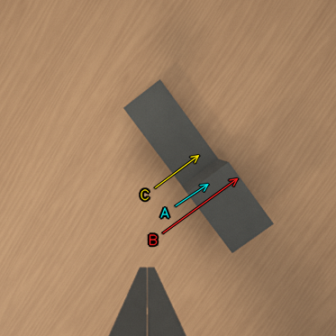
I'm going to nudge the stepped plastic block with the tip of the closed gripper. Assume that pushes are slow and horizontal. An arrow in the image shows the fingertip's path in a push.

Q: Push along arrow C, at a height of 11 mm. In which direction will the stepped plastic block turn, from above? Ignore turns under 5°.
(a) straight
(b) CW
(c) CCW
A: b
